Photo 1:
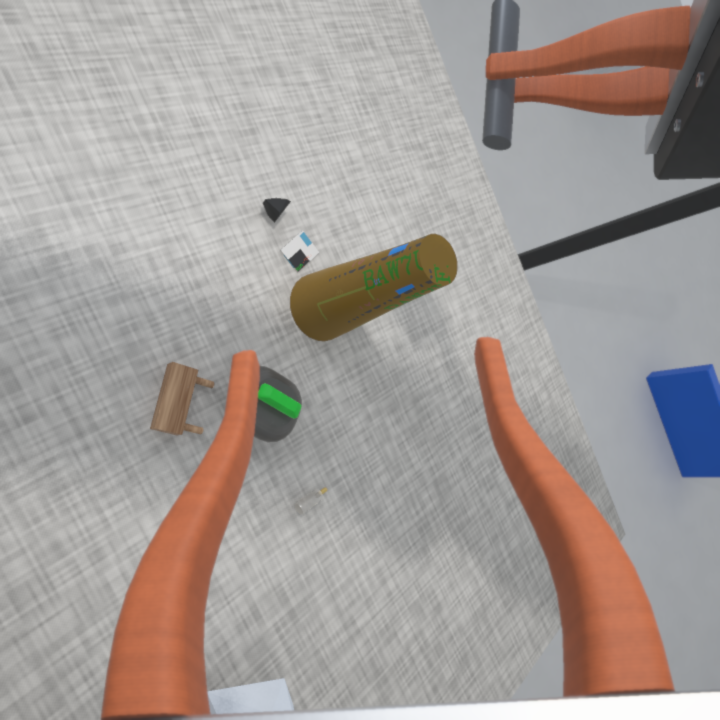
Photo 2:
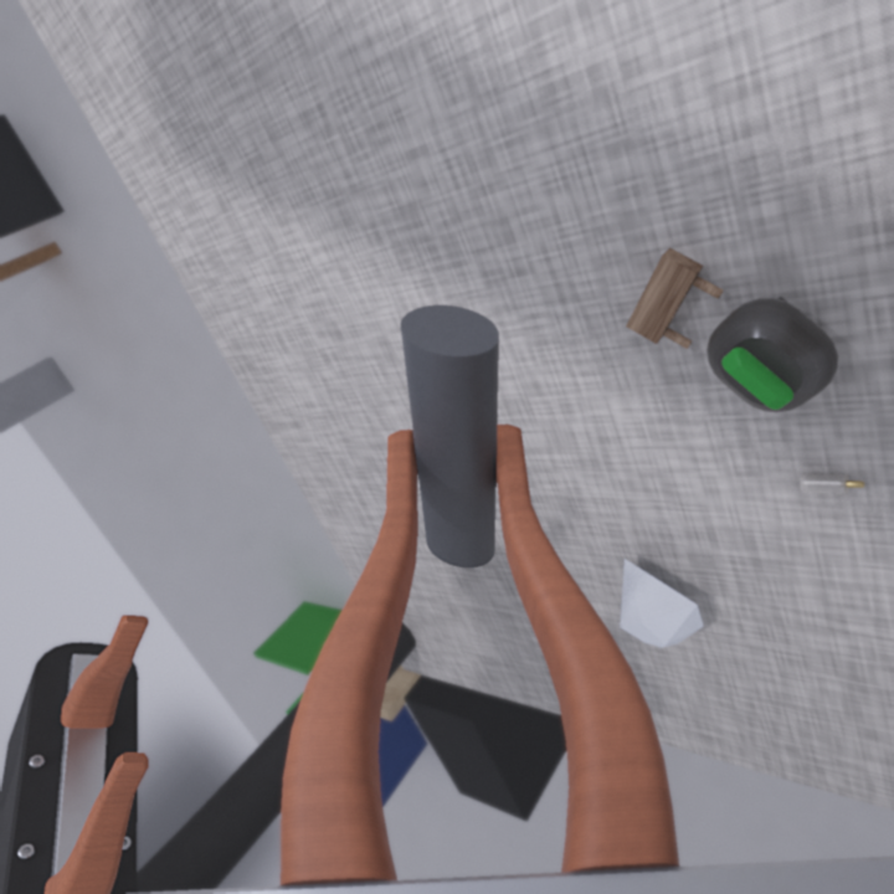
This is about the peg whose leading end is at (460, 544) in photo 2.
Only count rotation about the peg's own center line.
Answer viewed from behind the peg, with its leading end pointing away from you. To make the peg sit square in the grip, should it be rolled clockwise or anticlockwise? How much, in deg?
anticlockwise, 26°
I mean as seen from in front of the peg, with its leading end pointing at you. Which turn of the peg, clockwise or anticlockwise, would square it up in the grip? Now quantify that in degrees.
clockwise, 26°
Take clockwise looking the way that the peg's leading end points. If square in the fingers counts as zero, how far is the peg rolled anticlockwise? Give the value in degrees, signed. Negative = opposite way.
-26
